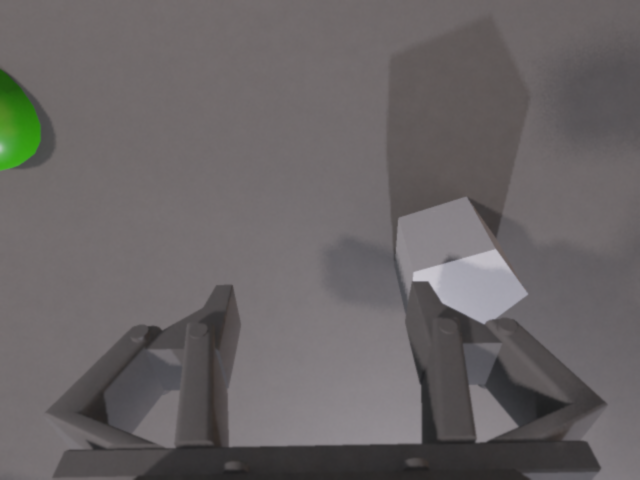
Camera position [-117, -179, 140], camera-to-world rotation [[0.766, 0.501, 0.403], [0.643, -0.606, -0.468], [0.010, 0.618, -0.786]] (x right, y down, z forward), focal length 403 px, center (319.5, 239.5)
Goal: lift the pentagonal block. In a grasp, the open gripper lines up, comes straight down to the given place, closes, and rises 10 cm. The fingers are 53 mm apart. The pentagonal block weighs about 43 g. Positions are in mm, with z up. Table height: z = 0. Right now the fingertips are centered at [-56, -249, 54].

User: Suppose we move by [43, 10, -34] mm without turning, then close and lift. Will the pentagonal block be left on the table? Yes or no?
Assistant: Yes

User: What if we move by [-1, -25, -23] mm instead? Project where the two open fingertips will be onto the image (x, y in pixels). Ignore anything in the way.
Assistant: [209, 294] and [347, 291]

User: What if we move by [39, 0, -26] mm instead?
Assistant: [330, 300] and [462, 297]
